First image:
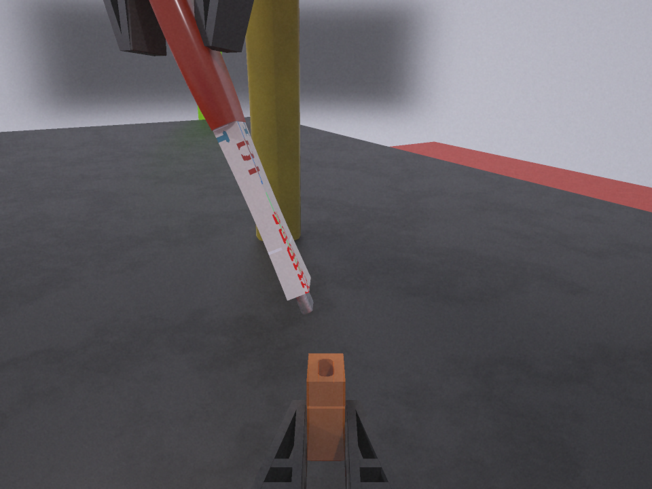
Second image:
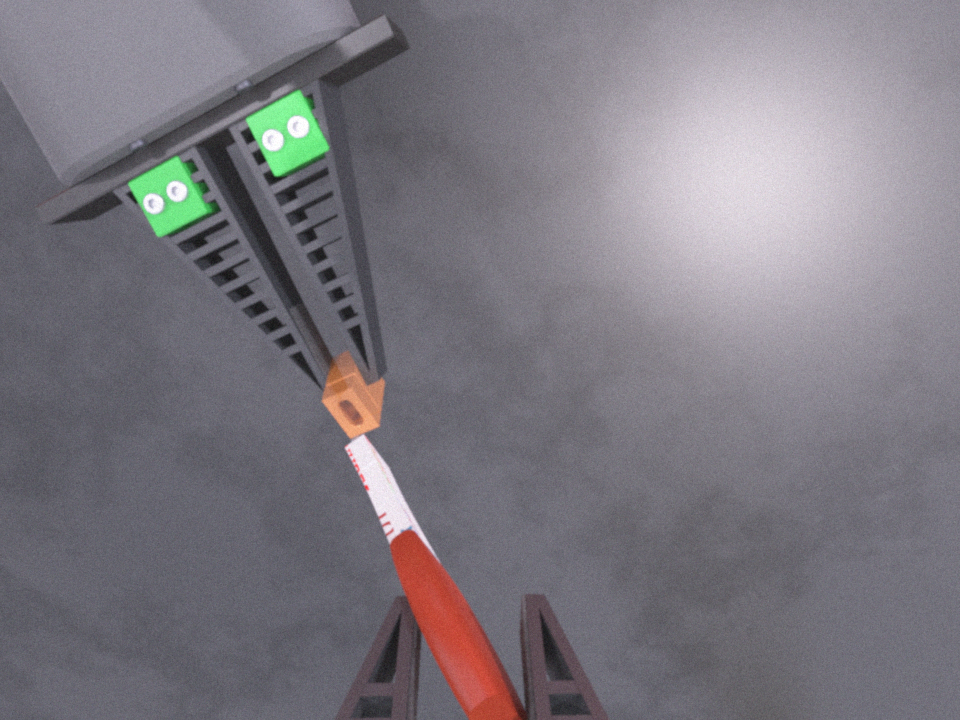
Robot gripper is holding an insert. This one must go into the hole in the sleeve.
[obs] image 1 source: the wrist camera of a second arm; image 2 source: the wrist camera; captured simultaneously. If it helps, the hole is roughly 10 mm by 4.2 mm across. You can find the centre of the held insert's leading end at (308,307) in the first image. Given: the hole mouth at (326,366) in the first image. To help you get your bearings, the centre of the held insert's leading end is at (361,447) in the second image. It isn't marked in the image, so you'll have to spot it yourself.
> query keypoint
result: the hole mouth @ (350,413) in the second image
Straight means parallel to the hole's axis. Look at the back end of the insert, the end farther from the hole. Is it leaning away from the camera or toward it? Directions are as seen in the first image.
Away
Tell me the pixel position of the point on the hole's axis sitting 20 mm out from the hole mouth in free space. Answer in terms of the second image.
(342,458)
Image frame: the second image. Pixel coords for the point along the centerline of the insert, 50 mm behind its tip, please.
(418,559)
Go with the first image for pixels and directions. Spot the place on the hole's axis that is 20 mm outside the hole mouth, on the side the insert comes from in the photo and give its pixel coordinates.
(326,296)
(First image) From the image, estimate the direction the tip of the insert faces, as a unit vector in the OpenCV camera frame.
[0.37, 0.91, 0.20]
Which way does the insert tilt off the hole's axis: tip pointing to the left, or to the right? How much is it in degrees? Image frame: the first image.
Right, 22°
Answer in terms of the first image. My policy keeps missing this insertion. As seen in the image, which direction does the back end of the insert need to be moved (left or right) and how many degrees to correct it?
Right, 22 degrees
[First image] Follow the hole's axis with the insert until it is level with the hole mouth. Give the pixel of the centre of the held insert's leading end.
(308,364)
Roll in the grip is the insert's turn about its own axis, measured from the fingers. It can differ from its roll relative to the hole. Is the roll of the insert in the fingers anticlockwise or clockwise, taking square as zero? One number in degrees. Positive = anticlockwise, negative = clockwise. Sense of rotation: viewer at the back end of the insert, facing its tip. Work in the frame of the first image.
28
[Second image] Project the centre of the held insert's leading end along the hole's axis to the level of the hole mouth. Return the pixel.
(367,411)
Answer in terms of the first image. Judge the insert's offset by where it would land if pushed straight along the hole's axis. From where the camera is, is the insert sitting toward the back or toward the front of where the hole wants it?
back
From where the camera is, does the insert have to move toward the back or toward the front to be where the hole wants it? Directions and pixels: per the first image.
front
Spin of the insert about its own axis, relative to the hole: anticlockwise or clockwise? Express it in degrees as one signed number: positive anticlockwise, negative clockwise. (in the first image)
0
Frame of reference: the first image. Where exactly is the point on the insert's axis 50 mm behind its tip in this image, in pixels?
(230,127)
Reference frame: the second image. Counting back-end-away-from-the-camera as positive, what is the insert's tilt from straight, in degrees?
-13 degrees
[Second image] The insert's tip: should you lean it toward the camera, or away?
toward
